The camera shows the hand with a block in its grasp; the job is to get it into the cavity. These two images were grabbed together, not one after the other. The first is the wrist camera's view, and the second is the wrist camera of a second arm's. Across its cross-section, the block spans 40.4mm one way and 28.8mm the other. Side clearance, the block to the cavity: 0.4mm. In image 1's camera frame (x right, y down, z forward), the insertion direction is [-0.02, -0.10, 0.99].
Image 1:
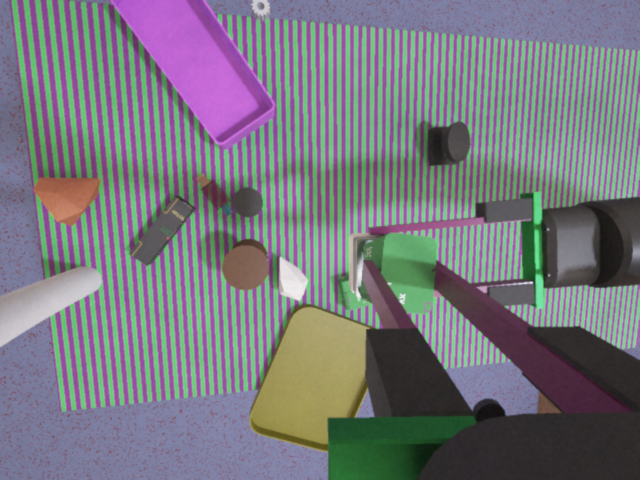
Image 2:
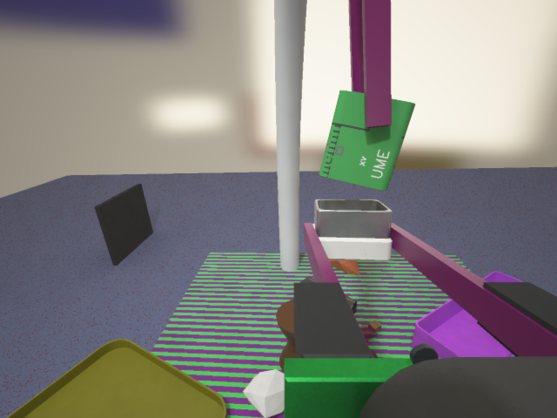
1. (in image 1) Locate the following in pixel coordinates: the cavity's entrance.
(378, 268)
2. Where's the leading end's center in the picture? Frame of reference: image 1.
(383, 272)
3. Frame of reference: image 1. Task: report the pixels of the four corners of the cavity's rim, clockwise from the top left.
(357, 240), (398, 239), (397, 295), (357, 296)
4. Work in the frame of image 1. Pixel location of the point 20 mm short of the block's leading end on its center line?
(392, 272)
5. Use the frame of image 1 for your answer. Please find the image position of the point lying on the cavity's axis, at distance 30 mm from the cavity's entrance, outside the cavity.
(387, 277)
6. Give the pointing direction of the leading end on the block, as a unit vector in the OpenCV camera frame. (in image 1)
[-0.07, 0.10, 0.99]
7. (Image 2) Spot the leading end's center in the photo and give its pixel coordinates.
(351, 179)
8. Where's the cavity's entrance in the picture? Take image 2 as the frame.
(350, 204)
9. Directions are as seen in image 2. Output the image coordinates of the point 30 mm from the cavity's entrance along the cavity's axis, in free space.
(353, 157)
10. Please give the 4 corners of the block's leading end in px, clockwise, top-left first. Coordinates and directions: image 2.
(321, 169), (381, 183), (388, 192), (318, 175)
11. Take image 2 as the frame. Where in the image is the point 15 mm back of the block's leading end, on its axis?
(358, 155)
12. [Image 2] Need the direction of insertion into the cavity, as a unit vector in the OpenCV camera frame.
[0.01, 0.97, 0.24]
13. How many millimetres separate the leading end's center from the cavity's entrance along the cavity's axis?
16 mm
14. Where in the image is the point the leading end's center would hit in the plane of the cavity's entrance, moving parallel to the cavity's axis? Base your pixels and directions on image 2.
(350, 204)
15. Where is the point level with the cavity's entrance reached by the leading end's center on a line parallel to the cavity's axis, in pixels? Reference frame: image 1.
(378, 268)
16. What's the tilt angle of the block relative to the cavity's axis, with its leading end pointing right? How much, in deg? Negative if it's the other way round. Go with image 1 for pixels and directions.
-3
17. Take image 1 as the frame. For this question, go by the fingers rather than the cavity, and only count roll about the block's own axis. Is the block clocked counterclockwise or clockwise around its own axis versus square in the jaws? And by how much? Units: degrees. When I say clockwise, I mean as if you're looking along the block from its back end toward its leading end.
7° clockwise
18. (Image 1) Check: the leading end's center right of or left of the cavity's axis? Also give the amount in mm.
0 mm
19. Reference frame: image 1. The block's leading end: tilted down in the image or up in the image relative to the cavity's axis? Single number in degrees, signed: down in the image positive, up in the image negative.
12
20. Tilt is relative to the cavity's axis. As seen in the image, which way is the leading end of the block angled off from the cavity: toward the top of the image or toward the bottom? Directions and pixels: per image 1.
bottom
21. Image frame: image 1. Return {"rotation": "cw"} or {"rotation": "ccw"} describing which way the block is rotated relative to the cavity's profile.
{"rotation": "cw"}
